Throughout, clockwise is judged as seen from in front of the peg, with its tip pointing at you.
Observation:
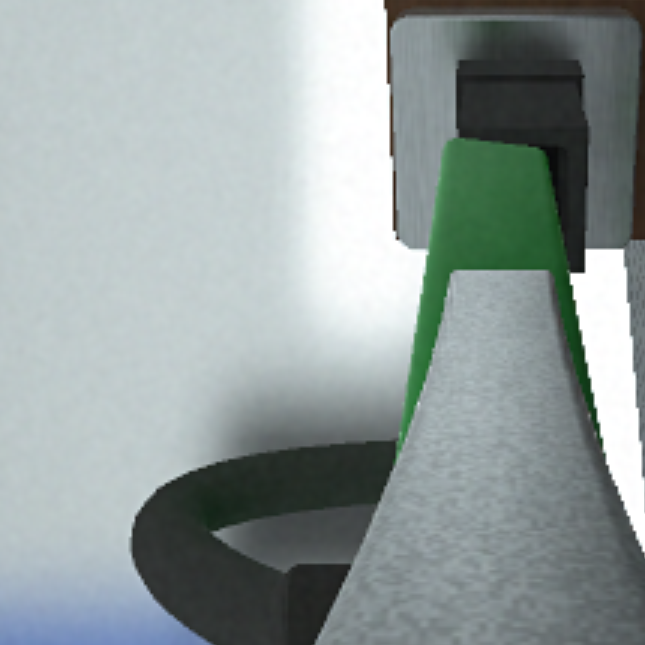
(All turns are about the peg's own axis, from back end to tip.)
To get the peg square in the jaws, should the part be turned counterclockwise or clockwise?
clockwise
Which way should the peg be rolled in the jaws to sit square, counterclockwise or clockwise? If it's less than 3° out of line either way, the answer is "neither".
clockwise
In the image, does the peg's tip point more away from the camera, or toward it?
away
